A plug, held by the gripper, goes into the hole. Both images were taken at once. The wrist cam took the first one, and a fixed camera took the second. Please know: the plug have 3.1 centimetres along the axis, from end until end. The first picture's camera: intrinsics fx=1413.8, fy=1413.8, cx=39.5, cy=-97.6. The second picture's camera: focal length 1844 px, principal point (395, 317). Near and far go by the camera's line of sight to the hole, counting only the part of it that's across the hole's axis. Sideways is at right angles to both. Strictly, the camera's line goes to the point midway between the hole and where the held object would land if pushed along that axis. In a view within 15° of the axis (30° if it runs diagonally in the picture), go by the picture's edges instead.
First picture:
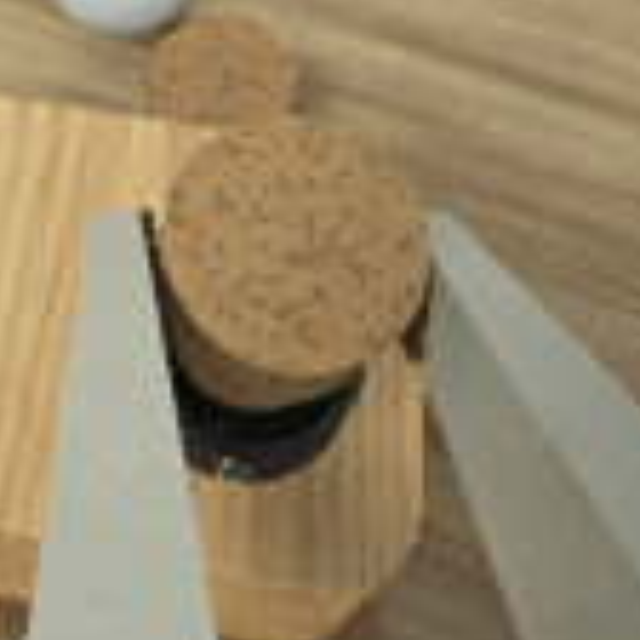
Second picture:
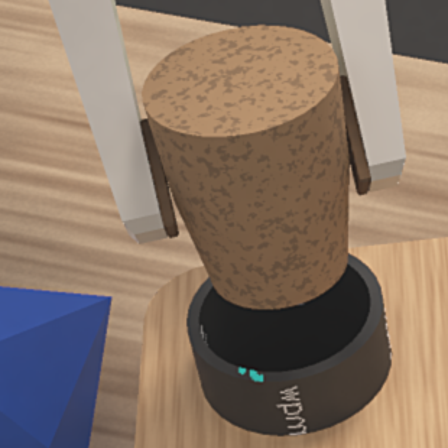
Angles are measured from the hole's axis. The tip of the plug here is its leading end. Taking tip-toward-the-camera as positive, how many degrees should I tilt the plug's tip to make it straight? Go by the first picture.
3.8 degrees

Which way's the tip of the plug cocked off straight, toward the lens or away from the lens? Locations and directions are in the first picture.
Away

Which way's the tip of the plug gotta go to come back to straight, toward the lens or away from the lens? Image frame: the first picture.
Toward

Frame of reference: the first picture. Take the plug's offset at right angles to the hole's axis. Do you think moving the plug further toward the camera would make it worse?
Yes

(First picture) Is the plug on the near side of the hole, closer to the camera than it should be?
Yes

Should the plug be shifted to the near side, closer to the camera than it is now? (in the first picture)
No

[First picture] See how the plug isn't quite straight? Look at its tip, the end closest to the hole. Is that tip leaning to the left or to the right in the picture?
Left

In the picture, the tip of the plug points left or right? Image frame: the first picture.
left

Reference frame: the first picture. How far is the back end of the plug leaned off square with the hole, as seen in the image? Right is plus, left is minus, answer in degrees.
1.8°
